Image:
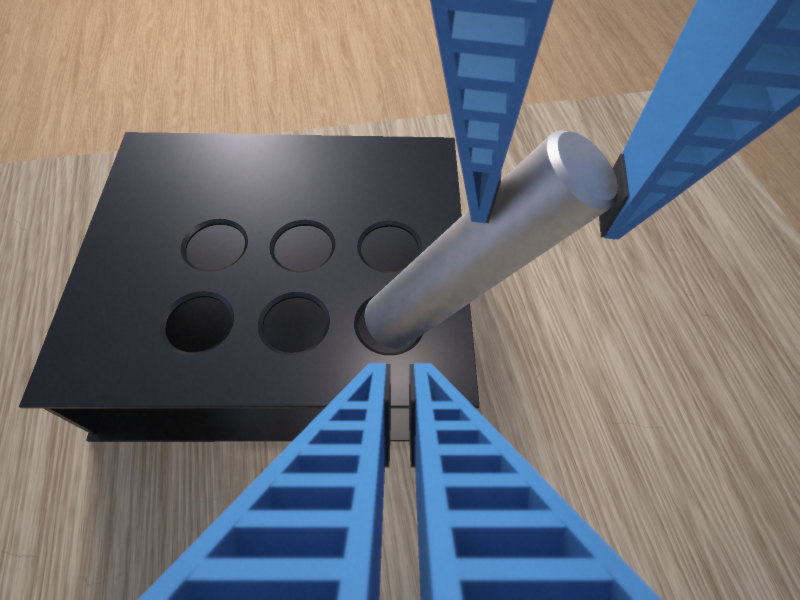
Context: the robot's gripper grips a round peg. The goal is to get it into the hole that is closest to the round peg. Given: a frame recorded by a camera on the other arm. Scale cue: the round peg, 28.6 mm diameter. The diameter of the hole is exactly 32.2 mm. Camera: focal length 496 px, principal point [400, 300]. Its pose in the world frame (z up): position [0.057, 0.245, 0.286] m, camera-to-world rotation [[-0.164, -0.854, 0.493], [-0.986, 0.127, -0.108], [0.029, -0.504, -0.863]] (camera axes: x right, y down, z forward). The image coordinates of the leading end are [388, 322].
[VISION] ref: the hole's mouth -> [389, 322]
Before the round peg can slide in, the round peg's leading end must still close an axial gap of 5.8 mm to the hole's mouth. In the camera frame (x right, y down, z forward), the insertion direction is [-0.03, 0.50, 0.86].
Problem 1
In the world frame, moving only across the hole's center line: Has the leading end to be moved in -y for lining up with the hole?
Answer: yes
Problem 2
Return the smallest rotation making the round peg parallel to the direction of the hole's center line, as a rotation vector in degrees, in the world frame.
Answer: [-27, 7, 0]
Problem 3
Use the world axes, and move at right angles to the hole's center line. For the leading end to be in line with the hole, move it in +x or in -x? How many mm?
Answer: 2.7 mm +x
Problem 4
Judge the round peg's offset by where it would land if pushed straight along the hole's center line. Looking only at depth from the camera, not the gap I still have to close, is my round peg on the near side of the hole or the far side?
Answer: It's on the near side.
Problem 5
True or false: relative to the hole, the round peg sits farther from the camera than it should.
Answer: False
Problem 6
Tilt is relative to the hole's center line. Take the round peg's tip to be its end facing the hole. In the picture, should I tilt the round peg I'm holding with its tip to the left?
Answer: No
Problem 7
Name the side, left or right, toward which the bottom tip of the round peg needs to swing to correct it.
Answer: right
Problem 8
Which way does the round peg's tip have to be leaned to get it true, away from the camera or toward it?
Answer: Toward
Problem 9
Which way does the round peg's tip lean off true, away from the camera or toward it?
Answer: Away
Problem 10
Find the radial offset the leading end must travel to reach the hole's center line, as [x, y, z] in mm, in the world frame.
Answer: [2.7, -0.8, 0.0]
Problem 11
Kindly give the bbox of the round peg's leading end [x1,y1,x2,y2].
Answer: [366, 300, 410, 345]
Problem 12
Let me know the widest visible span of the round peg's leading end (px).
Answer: 49
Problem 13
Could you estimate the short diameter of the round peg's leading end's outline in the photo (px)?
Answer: 39
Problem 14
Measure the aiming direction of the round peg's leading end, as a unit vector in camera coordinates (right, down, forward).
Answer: [-0.49, 0.41, 0.77]
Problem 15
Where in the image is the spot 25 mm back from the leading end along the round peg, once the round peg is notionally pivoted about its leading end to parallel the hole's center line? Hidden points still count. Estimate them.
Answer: [389, 296]
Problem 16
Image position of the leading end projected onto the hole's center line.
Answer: [389, 317]
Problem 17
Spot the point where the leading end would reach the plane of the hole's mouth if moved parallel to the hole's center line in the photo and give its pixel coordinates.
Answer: [388, 327]
